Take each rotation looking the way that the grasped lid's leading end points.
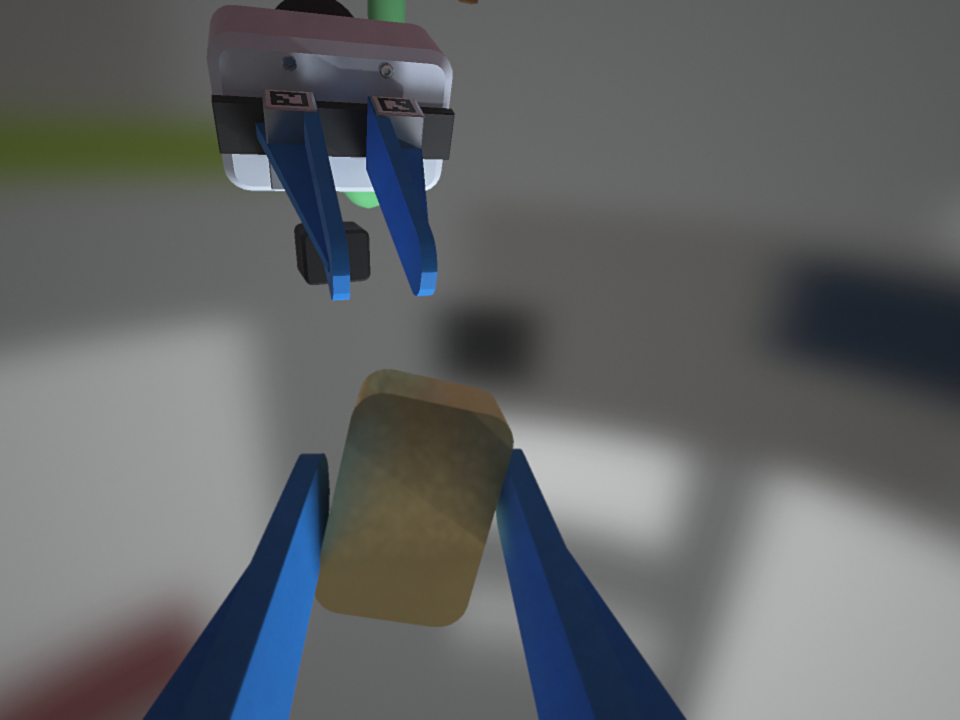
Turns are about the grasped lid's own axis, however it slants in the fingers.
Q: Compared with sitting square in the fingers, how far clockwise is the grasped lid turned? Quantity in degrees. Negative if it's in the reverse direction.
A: 13.5
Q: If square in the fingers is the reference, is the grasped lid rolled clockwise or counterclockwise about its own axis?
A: Clockwise
